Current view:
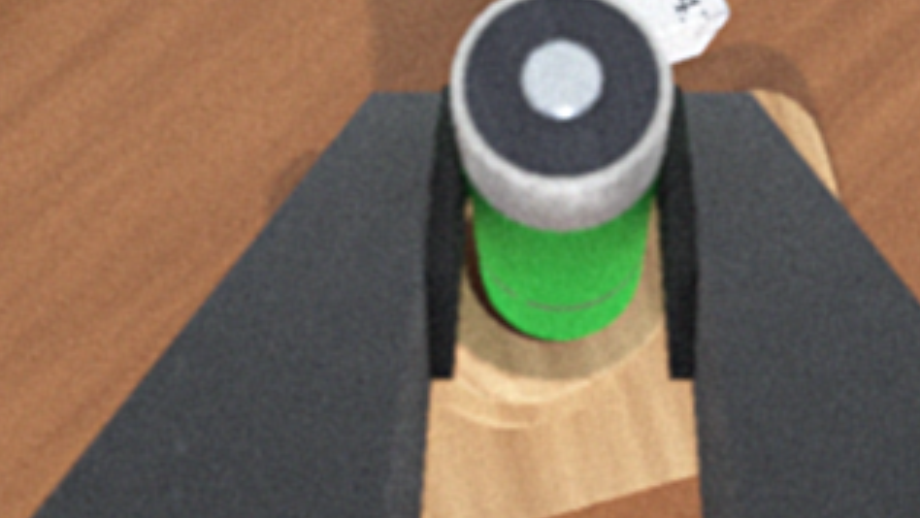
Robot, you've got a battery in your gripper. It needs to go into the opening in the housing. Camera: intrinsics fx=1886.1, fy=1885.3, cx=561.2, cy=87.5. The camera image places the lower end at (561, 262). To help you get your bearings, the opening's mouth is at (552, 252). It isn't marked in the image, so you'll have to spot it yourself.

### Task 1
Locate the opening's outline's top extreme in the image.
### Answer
(552, 163)
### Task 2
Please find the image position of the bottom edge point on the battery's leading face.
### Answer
(561, 341)
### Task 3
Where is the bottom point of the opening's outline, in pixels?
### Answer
(552, 342)
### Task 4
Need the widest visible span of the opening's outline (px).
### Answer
180
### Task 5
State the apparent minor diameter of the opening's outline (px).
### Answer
177
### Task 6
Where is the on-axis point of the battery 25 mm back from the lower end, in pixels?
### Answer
(561, 187)
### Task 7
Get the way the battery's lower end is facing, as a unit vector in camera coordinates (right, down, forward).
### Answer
[0.00, 0.32, 0.95]
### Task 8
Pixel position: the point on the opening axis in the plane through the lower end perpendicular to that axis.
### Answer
(554, 248)
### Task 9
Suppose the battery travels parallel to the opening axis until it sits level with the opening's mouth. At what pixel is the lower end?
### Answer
(558, 265)
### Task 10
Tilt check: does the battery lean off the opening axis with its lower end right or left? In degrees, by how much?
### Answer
6 degrees right
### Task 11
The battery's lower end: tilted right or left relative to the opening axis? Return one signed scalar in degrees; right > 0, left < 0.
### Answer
6
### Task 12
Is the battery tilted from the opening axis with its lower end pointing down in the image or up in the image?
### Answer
down
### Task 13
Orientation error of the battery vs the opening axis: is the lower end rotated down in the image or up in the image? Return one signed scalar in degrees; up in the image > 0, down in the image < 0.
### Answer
-6
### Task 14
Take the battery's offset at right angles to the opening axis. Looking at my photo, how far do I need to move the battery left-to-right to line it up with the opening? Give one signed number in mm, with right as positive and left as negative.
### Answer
-0.6 mm
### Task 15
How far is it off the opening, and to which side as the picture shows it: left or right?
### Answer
0.6 mm to the right
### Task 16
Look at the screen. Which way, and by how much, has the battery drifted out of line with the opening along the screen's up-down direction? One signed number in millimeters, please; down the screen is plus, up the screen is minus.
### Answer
+1.2 mm
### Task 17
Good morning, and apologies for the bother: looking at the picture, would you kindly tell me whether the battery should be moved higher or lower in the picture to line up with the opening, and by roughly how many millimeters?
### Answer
Higher, by 1.2 mm
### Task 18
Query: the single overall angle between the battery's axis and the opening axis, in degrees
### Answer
9
